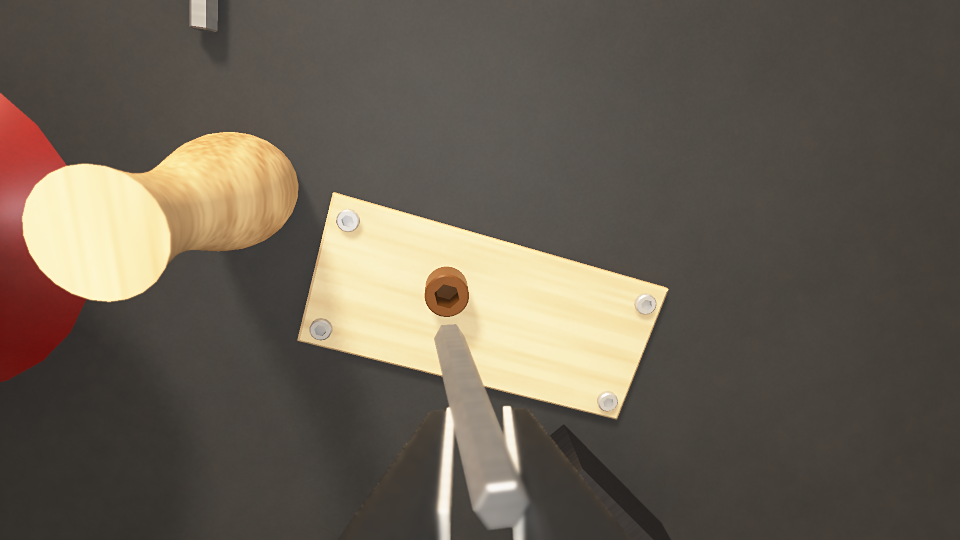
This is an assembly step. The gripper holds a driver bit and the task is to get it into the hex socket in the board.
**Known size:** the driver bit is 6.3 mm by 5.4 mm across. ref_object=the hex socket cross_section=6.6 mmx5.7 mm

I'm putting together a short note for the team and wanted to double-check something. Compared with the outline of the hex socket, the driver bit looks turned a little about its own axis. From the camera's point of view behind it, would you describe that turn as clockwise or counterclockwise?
Counterclockwise
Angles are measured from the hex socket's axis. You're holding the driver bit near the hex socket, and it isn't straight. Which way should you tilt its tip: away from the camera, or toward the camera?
toward
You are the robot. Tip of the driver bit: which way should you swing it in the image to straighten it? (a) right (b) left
a
